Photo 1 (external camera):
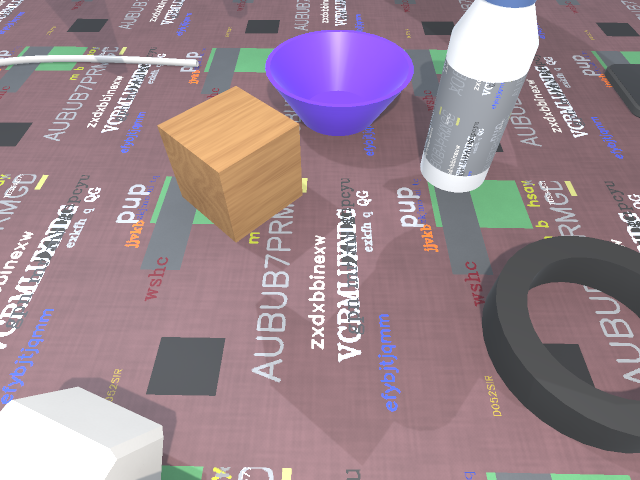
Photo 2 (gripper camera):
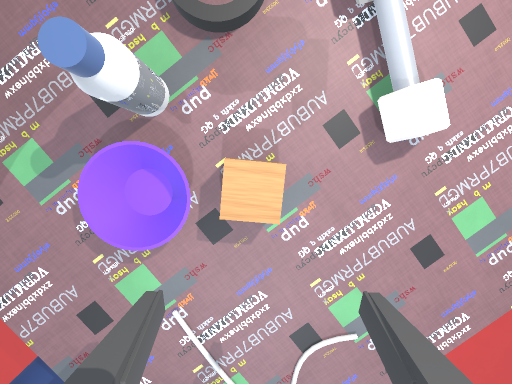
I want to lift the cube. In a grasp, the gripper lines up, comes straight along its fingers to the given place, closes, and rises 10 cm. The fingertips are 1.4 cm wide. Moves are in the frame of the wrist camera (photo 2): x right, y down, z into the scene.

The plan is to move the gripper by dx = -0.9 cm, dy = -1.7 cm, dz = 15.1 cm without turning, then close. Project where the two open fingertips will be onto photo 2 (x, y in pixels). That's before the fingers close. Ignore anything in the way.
[204, 226] and [297, 228]

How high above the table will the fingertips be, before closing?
2.8 cm

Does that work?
No.
